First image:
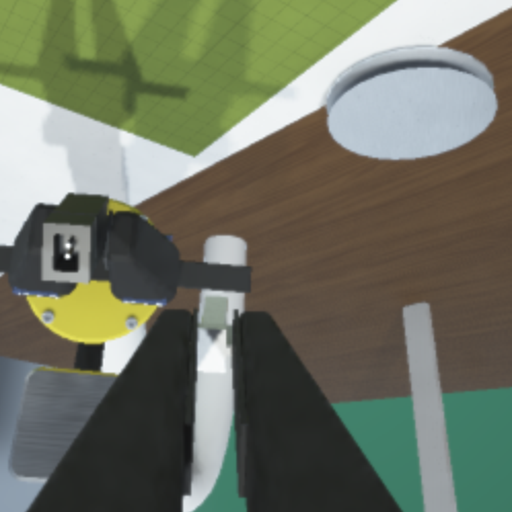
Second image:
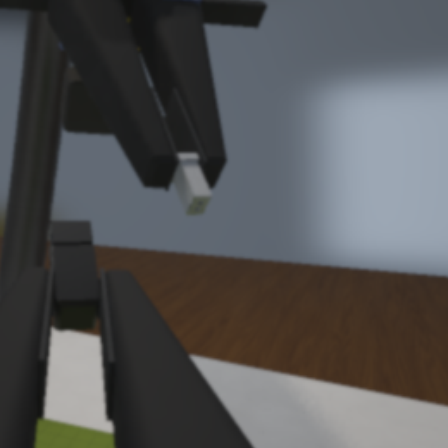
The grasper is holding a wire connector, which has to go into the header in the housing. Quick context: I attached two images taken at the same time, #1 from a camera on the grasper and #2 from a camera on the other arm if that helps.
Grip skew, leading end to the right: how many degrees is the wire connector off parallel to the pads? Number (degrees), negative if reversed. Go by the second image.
4
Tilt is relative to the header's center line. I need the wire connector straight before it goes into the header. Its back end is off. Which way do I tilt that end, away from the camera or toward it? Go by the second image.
Away from the camera.
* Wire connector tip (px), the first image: (216, 312)
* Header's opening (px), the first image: (66, 253)
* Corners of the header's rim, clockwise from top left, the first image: (53, 233), (80, 235), (78, 273), (52, 271)
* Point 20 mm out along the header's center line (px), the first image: (40, 295)
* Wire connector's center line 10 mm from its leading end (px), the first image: (213, 337)
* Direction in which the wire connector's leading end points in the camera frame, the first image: [0.08, -0.25, 0.96]
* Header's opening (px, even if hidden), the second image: (69, 236)
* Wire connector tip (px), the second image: (199, 206)
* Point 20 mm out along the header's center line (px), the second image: (63, 182)
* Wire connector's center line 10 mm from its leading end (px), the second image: (187, 177)
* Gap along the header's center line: 0 mm
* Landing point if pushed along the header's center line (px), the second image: (199, 207)
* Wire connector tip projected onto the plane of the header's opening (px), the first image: (216, 310)
